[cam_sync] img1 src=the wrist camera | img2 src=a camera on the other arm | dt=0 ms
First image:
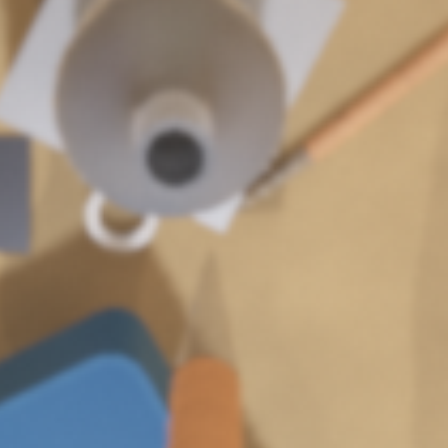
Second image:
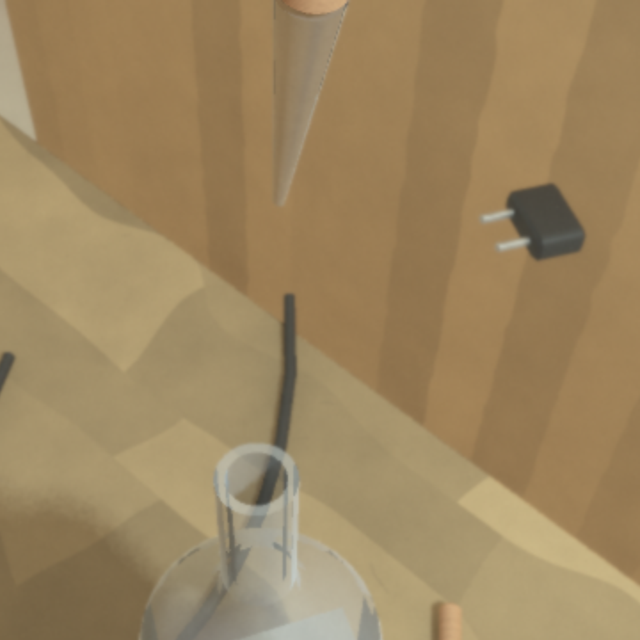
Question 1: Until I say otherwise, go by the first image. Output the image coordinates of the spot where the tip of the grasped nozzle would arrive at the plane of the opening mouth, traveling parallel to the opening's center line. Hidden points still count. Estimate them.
(196, 165)

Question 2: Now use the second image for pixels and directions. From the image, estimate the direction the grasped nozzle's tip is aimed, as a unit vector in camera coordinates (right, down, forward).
[-0.09, 0.43, 0.90]

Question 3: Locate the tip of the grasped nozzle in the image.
(278, 201)

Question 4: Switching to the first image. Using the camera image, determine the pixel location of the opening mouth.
(174, 158)

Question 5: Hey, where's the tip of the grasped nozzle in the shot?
(210, 255)

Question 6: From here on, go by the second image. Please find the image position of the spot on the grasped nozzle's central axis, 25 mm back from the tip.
(300, 61)

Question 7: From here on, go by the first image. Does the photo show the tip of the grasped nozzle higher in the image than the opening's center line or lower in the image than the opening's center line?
lower

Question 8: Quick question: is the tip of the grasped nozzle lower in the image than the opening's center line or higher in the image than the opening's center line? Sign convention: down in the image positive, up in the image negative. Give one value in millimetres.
+1.3

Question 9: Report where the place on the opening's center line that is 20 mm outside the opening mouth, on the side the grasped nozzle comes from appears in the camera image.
(176, 180)

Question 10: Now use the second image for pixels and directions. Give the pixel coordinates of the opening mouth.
(256, 478)

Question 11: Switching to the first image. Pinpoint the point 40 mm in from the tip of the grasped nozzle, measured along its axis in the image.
(205, 406)

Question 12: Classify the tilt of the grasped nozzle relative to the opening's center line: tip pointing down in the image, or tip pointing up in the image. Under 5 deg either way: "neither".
up

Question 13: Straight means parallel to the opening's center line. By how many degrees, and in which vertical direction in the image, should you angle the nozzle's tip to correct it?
10° down

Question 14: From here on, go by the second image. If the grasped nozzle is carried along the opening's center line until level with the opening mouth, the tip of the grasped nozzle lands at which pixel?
(277, 468)

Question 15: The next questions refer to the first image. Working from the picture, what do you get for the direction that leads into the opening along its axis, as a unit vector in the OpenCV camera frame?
[-0.02, -0.20, 0.98]

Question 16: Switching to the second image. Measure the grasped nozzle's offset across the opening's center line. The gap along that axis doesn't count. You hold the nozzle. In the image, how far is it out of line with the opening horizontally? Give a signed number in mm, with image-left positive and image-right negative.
-3.8 mm

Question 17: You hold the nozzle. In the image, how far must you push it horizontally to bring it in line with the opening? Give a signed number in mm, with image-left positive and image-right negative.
+3.8 mm
